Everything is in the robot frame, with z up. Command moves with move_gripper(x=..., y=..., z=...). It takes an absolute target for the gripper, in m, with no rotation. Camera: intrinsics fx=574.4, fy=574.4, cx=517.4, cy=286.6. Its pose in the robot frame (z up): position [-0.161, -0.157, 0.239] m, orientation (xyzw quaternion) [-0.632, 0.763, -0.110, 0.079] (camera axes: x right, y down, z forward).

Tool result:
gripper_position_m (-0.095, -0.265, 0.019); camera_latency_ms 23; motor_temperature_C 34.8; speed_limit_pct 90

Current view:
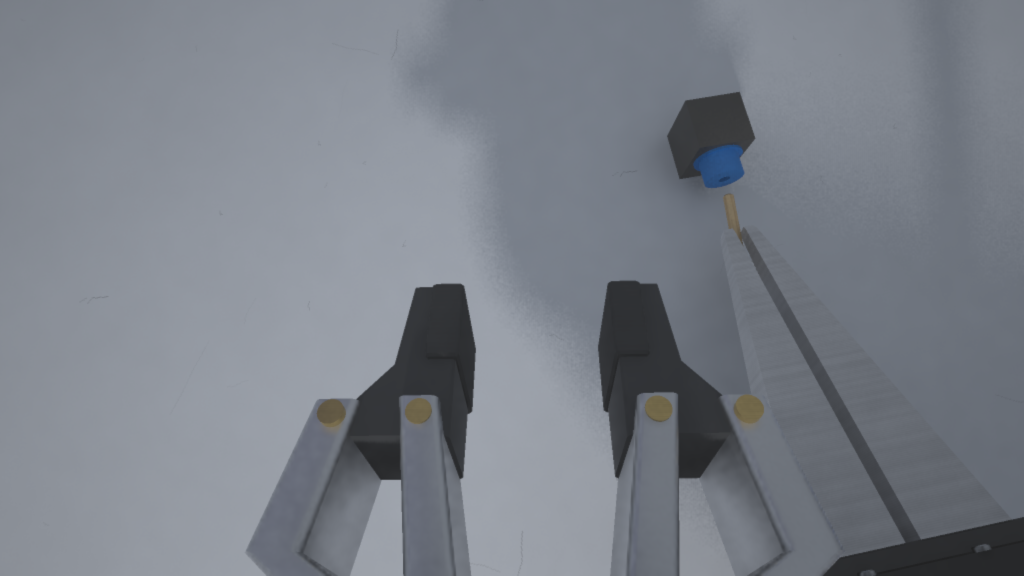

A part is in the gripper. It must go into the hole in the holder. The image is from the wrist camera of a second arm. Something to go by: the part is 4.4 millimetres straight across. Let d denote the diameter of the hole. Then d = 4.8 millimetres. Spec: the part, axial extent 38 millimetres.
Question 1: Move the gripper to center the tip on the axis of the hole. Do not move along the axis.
move_gripper(x=-0.095, y=-0.266, z=0.019)
